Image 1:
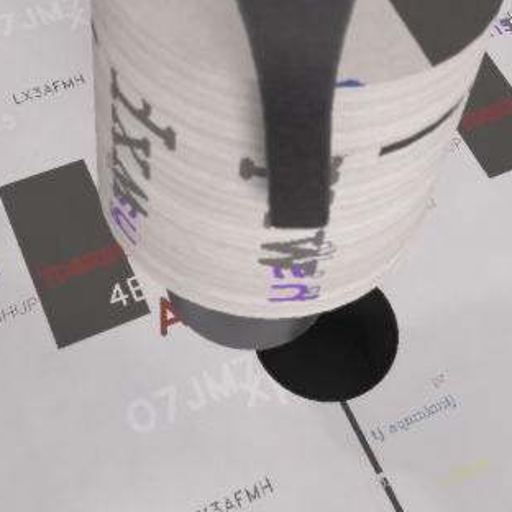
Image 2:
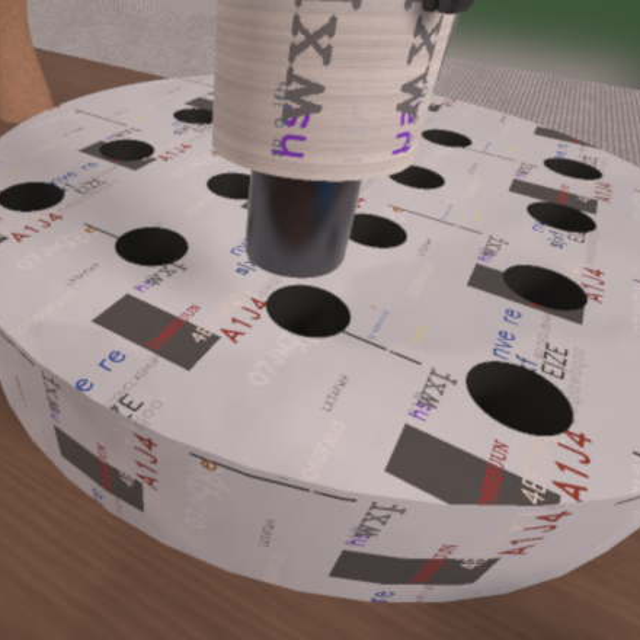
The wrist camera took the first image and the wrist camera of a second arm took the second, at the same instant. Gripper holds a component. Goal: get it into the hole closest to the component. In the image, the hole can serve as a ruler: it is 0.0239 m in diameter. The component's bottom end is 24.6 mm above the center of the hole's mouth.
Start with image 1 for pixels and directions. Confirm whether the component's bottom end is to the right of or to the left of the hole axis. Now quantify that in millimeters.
left, 13.0 mm
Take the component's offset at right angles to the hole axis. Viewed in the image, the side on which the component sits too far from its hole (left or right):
Left
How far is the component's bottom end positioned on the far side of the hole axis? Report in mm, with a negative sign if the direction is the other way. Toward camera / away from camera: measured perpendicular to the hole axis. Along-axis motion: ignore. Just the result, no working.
-6.7
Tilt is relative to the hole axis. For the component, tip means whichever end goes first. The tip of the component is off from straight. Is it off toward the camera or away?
toward
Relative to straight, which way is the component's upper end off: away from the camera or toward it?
Its upper end is off away from the camera.
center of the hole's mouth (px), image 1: (325, 329)
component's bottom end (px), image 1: (246, 279)
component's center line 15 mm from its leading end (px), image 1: (256, 216)
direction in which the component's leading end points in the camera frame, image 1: [-0.12, 0.64, 0.76]
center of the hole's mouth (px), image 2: (308, 309)
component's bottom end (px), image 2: (293, 254)
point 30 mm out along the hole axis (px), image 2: (333, 212)
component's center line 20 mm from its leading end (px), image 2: (306, 167)
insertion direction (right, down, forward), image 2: [-0.04, 0.72, 0.69]
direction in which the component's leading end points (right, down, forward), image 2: [-0.01, 0.78, 0.62]
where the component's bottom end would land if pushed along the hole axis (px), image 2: (276, 333)
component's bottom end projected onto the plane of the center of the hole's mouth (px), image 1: (237, 349)
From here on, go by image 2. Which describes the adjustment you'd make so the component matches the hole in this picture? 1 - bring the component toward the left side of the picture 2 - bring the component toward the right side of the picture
2
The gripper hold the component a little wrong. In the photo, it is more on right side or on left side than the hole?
Left side
